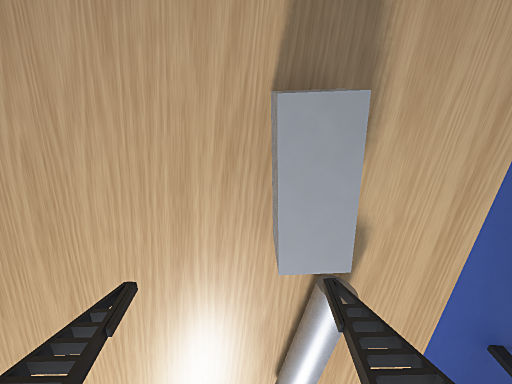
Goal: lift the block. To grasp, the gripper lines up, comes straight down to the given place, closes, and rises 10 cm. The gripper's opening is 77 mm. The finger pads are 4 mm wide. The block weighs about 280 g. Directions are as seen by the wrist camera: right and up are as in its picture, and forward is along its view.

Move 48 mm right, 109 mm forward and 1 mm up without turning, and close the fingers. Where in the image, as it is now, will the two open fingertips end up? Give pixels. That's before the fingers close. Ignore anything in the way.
(254, 238) and (348, 237)

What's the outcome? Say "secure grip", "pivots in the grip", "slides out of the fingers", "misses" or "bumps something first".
secure grip
